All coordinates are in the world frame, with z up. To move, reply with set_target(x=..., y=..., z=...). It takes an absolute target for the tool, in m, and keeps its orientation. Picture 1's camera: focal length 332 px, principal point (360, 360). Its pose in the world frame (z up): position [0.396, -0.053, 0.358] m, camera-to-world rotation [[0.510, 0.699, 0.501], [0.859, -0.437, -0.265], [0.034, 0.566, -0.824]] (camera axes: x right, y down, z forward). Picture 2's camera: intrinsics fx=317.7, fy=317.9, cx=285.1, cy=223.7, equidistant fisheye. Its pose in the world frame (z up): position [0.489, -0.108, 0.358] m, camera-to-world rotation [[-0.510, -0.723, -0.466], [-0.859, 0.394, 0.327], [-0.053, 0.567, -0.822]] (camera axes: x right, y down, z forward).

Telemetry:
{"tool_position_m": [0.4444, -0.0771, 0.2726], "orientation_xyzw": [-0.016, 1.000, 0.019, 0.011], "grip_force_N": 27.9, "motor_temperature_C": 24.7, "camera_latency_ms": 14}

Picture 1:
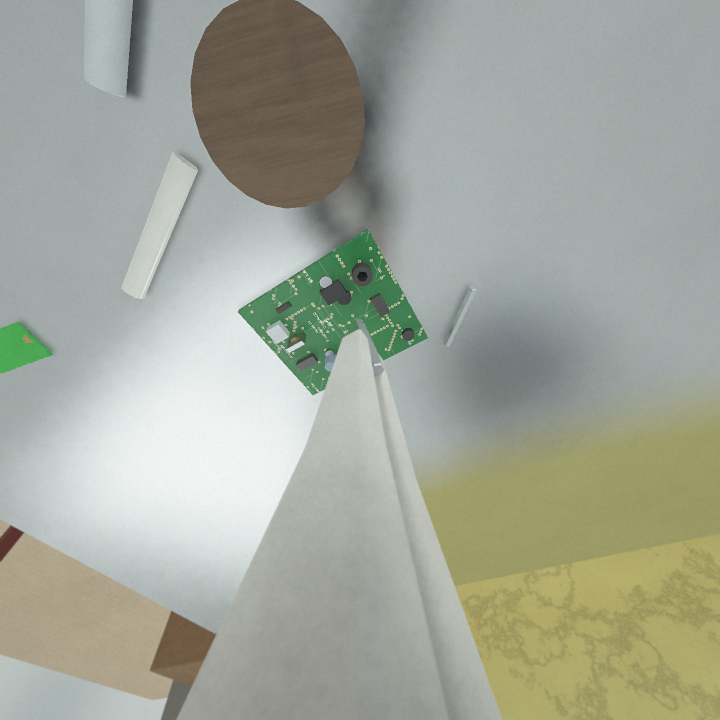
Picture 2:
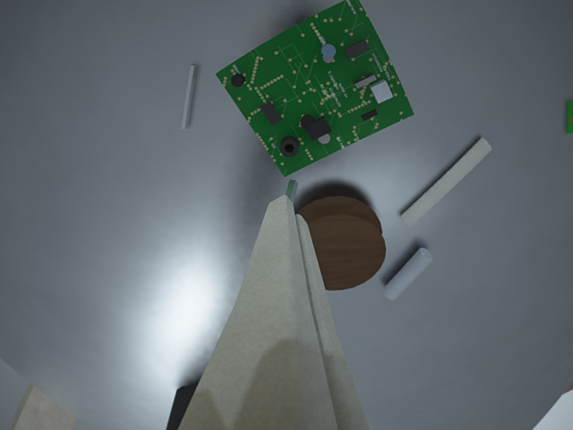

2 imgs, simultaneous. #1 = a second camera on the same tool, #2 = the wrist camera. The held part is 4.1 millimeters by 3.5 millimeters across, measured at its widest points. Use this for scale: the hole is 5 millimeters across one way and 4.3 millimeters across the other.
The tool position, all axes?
[0.4444, -0.0771, 0.2726]
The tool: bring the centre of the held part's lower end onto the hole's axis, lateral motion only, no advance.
set_target(x=0.4442, y=-0.0735, z=0.2726)
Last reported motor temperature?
24.7 C
